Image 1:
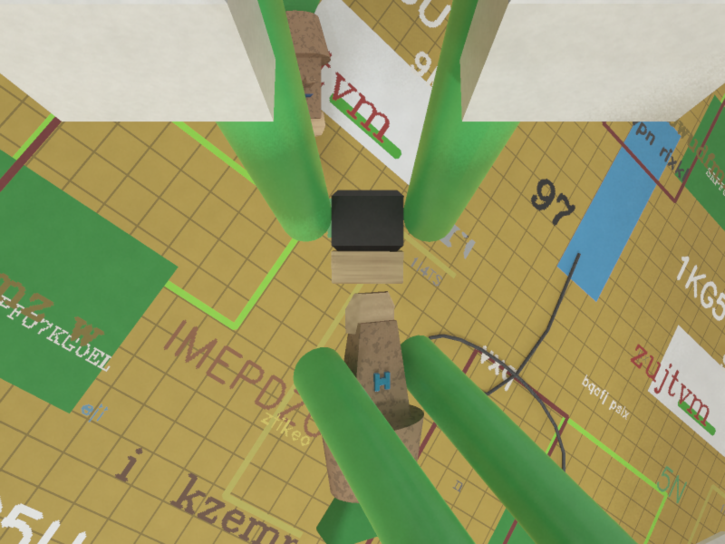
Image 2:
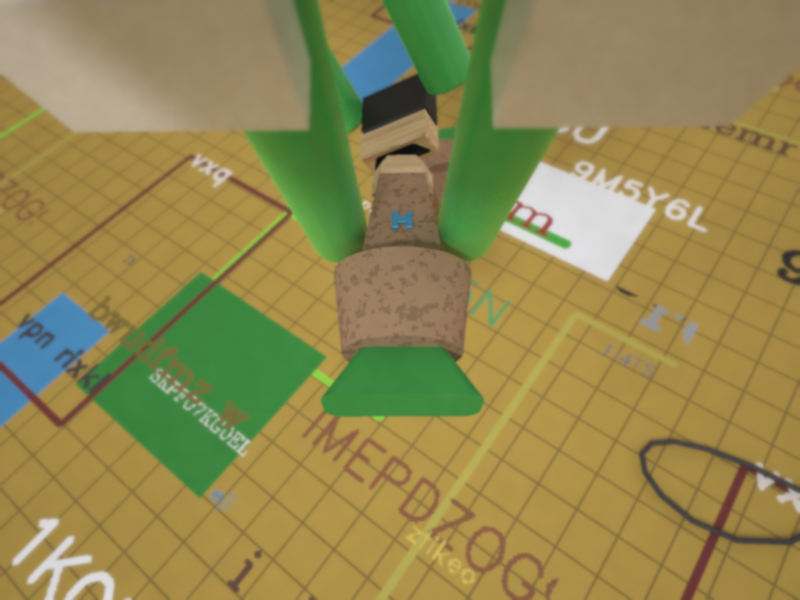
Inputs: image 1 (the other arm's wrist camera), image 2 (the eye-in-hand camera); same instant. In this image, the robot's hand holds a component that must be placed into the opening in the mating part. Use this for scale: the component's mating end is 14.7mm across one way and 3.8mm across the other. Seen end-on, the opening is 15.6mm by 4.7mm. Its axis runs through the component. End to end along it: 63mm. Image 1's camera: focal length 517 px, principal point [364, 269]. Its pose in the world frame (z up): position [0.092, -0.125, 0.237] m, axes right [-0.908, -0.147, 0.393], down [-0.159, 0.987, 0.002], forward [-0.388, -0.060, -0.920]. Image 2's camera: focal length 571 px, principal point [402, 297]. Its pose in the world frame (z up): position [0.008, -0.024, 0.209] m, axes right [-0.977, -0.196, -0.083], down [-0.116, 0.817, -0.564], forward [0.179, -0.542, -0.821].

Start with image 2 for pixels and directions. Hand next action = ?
Roll the component 28° counterclockwise, as seen from its rear end. Move the component 0.8 mm left and 1.8 mm farther from the camera. Then slide it straight in.
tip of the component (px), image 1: [373, 292]
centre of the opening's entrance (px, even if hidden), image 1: [367, 282]
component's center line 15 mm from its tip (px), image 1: [373, 349]
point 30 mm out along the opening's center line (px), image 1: [367, 393]
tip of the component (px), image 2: [402, 159]
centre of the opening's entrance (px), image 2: [399, 156]
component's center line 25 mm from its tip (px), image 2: [402, 242]
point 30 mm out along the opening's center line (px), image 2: [398, 256]
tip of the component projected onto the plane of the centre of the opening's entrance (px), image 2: [402, 151]
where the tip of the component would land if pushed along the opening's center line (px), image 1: [373, 283]
